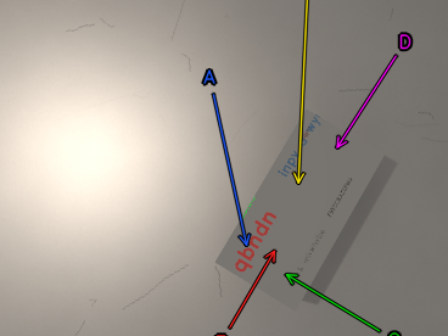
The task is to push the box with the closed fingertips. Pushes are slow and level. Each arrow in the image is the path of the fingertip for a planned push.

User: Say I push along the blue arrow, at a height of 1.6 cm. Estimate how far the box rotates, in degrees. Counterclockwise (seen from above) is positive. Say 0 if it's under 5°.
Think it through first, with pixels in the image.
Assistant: The push goes from (213, 94) to (246, 245).
In the image, it goes mostly down.
The center of mass is at (299, 207).
The push's line passes left of the center of mass.
Pushing down, left of the center of mass, turns it counterclockwise.
Answer: 21
